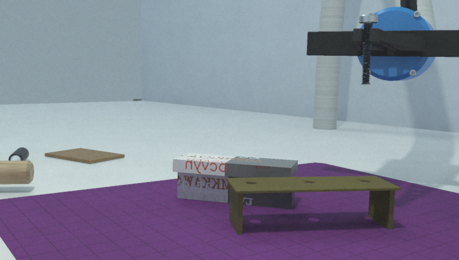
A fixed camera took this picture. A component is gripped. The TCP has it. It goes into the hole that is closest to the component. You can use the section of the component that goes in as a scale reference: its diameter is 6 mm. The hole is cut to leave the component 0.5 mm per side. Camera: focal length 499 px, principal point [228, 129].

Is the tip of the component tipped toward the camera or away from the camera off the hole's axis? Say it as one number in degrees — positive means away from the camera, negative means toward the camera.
0

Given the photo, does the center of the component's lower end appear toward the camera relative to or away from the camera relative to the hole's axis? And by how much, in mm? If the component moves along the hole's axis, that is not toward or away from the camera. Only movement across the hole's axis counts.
Can't tell exactly from this view: somewhere between 0.0 mm and 13.0 mm away. A closer look or another angle would help.

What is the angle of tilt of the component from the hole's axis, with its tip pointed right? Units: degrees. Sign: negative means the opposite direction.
1

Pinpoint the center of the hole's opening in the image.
[365, 180]

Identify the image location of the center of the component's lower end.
[365, 84]

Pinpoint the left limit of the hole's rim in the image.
[359, 179]

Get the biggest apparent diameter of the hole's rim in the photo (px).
11 px

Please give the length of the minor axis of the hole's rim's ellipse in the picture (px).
2 px

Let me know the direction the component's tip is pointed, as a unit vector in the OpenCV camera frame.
[-0.01, 0.99, 0.11]

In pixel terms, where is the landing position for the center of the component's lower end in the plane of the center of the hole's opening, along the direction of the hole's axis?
[360, 179]
